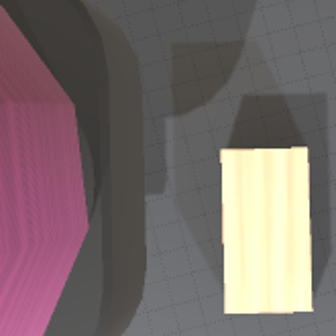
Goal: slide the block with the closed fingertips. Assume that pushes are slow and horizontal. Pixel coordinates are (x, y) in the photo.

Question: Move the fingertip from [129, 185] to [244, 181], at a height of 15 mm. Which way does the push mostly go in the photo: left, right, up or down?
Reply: right

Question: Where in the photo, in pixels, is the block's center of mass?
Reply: [267, 228]

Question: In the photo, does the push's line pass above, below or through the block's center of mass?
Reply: Above it

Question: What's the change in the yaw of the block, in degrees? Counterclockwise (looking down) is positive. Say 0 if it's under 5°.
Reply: -16
